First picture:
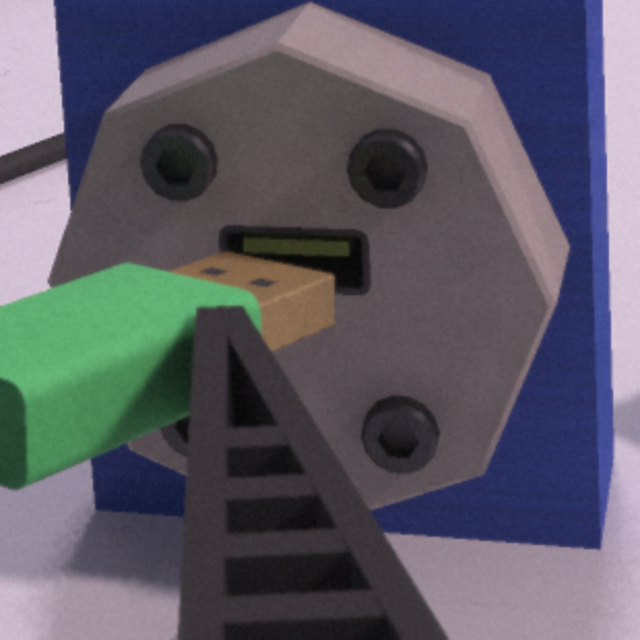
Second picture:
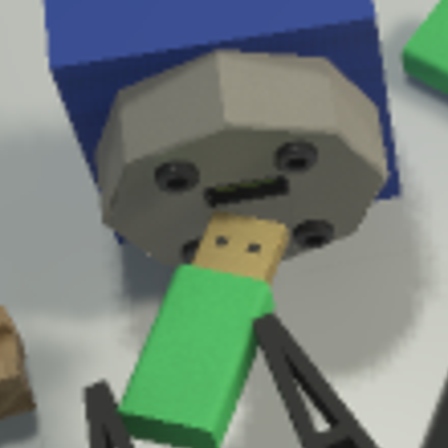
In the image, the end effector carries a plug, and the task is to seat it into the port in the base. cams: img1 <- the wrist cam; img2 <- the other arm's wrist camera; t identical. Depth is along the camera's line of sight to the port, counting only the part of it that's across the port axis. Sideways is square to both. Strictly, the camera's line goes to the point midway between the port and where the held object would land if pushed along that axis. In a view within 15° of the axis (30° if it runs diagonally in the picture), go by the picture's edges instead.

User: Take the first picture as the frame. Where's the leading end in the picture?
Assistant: (279, 287)
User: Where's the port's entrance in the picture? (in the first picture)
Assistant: (294, 259)
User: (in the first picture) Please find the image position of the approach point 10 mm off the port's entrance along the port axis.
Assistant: (269, 304)
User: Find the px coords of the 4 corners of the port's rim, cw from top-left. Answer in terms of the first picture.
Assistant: (225, 231), (361, 236), (364, 288), (228, 282)
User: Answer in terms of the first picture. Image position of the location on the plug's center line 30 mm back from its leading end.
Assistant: (38, 381)
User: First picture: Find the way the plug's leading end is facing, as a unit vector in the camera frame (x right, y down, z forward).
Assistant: [0.65, -0.09, 0.75]
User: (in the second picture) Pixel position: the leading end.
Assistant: (251, 224)
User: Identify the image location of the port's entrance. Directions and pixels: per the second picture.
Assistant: (246, 191)
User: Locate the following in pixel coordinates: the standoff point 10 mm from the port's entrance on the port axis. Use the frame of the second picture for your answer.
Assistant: (254, 244)
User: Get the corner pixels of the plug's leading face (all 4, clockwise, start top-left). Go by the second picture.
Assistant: (213, 209), (285, 223), (289, 239), (217, 225)
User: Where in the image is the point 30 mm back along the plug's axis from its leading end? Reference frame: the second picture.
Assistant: (187, 381)
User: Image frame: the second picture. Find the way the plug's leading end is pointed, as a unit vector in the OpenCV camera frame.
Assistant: [0.22, -0.79, 0.58]
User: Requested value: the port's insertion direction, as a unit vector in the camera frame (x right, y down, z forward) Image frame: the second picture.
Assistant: [-0.20, -0.85, 0.49]
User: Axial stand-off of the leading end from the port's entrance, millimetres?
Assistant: 6 mm
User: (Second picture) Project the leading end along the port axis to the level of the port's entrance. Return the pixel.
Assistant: (247, 191)
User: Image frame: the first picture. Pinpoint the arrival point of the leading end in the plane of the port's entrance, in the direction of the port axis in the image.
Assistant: (294, 259)
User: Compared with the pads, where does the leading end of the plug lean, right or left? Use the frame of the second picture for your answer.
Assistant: right
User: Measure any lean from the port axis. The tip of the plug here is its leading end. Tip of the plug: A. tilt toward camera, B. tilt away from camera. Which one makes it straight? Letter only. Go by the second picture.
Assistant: A
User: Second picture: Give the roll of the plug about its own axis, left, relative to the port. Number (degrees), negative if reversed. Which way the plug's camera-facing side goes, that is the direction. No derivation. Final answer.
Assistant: 0
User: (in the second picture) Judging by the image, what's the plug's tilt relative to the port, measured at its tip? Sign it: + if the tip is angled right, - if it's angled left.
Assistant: 25°
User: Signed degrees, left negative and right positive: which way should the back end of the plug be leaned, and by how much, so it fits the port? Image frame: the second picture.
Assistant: +25°
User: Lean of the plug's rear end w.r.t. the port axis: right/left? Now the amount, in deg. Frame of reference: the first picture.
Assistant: left, 24°
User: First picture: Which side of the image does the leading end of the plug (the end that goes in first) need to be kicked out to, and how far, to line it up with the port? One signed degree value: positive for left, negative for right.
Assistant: 24°
